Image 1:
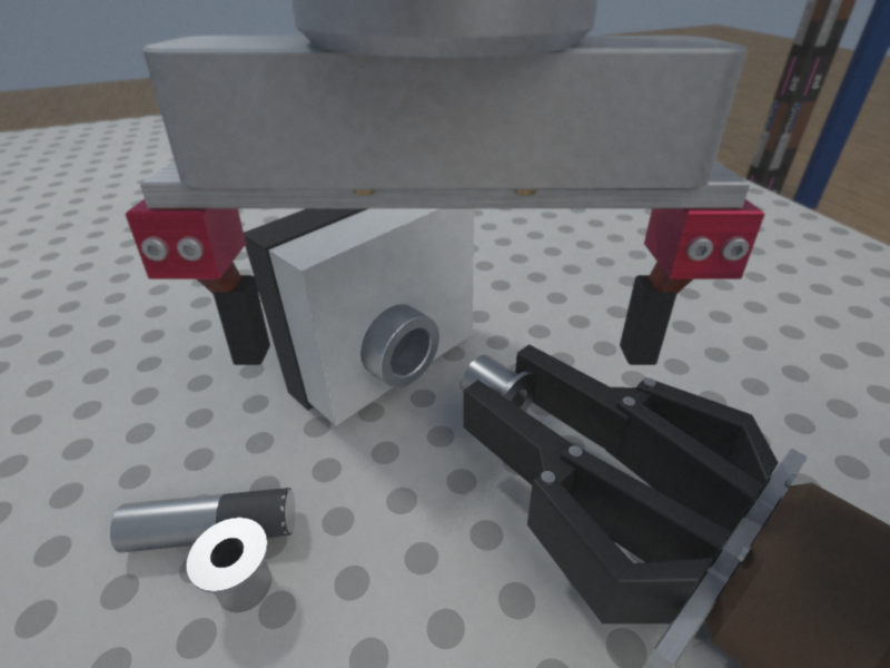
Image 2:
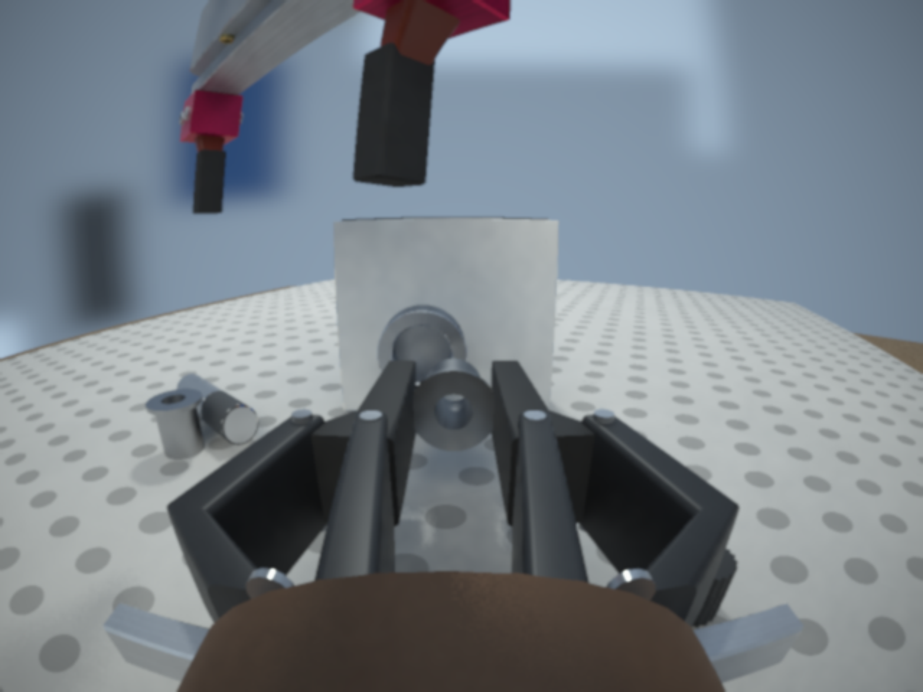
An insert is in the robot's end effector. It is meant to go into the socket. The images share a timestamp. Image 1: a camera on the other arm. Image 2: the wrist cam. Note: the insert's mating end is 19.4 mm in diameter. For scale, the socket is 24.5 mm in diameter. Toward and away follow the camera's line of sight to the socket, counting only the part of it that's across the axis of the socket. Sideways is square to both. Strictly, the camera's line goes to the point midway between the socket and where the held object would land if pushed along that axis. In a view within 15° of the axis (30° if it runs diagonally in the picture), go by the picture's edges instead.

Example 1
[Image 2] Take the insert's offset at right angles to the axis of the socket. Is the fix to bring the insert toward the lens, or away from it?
Toward the lens, 2 mm.
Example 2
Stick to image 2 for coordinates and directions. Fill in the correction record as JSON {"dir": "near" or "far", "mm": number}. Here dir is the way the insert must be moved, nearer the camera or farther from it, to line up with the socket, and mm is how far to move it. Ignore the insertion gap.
{"dir": "near", "mm": 2}
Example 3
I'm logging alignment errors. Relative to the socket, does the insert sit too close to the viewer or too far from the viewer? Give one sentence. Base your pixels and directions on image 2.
It sits too far from the viewer.
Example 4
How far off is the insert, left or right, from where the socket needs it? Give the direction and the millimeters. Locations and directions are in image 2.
12 mm right
